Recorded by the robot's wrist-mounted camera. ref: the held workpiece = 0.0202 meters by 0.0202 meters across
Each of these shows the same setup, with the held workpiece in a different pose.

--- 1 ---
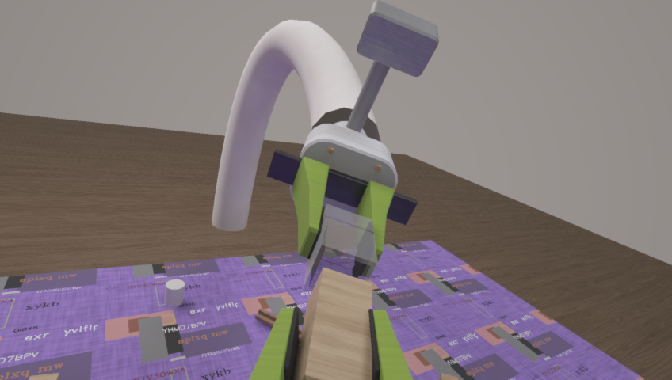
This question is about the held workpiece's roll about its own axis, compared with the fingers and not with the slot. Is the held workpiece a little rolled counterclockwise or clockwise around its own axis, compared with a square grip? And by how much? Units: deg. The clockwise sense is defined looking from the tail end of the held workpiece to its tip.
18° clockwise
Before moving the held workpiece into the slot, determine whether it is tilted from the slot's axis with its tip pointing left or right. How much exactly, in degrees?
3° right

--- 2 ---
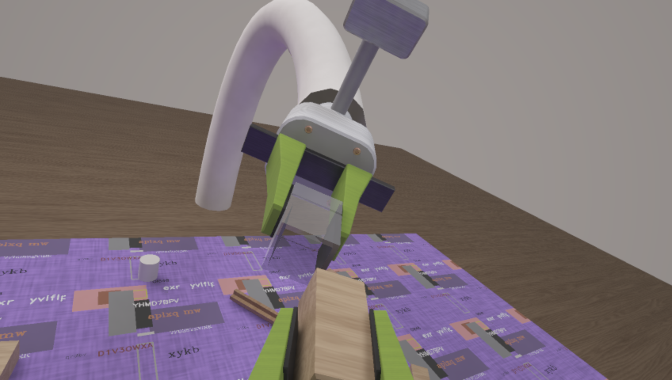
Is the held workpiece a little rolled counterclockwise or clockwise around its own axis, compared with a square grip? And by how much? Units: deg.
22° clockwise
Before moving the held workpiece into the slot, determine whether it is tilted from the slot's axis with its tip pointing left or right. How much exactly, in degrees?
5° left

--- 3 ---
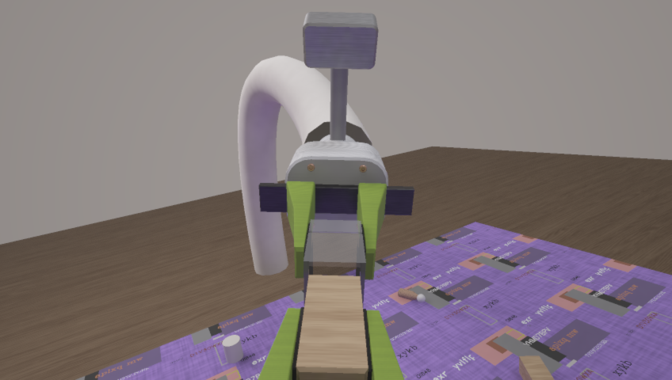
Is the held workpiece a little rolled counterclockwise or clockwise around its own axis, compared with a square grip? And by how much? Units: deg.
0°
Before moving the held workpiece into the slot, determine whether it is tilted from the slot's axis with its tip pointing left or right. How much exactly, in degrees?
0°
